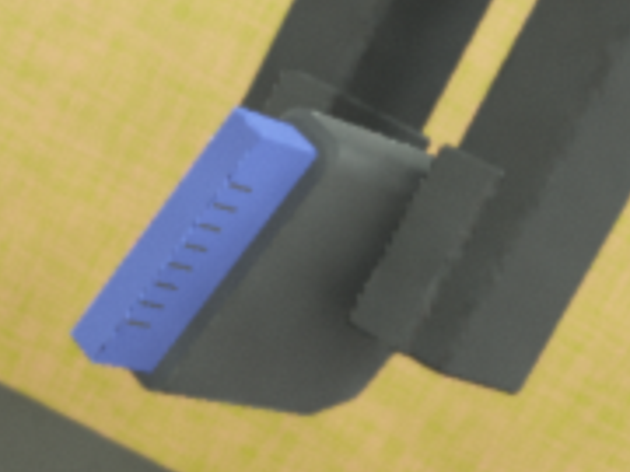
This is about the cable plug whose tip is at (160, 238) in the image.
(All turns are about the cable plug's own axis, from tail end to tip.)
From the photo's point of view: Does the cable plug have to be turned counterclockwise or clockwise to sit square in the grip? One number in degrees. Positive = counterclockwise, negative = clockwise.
+15

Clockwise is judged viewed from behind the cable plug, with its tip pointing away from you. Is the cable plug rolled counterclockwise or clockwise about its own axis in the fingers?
counterclockwise

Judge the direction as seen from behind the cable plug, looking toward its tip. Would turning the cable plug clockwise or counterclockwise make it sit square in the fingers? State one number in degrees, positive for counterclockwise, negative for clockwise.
-15

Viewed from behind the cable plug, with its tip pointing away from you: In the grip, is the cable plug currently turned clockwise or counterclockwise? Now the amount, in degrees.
counterclockwise, 15 degrees
